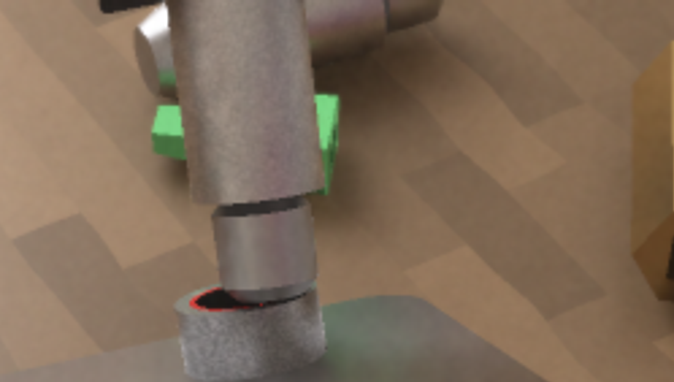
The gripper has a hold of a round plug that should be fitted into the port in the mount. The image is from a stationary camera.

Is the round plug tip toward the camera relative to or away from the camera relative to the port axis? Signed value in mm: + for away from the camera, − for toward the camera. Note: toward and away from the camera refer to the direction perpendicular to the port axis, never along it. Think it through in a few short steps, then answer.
Leading end at (271, 295), port at (245, 294)
Gap along the axis ≈ 0.5 mm
Pushed straight in, it lands at (272, 298)
Its miss has a component of 8.5 px toward the camera
Scale that way ≈ 1.68 px/mm
Offset = 8.5 / 1.68 = 5.1 mm
So: -5.1
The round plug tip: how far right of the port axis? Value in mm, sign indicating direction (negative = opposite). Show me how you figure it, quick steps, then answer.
Leading end at (271, 295), port at (245, 294)
Gap along the axis ≈ 0.5 mm
Pushed straight in, it lands at (272, 298)
Its miss has a component of 25.5 px right
Scale that way ≈ 7.15 px/mm
Offset = 25.5 / 7.15 = 3.6 mm
So: 3.6
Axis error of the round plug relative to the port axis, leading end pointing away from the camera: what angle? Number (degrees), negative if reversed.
-5
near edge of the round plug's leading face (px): (272, 300)
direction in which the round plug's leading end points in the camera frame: [0.12, 0.94, 0.31]
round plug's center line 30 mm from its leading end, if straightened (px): (236, 76)
